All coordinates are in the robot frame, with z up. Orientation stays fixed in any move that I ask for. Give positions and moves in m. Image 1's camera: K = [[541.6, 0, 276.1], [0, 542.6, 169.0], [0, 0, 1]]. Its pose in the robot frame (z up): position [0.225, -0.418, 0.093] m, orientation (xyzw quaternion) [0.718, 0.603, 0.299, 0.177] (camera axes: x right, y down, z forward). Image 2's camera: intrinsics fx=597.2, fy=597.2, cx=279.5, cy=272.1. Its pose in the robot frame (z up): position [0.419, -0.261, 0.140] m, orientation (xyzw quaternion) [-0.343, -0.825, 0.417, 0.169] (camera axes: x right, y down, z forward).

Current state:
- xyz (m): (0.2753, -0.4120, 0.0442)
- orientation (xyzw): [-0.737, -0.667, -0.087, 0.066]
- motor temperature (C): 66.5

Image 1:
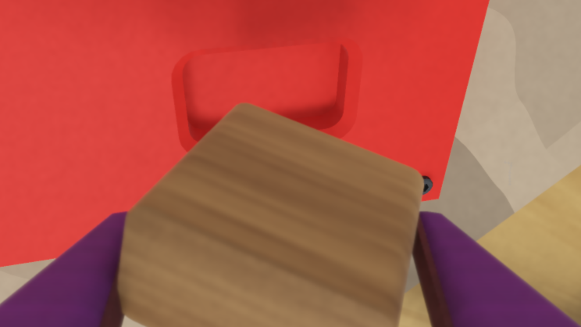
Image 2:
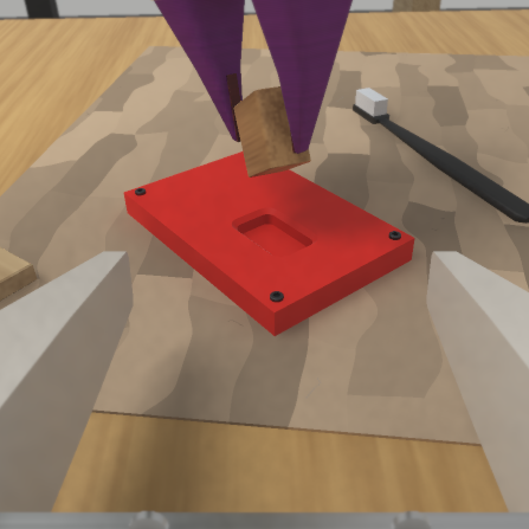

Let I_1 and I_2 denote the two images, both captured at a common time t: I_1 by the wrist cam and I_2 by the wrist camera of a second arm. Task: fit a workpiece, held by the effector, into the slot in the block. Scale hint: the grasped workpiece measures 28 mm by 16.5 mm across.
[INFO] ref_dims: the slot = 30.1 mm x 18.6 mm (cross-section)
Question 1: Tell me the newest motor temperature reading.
66.5 C
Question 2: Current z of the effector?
0.0442 m
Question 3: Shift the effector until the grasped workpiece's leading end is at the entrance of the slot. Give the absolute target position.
(0.2775, -0.4128, 0.0178)
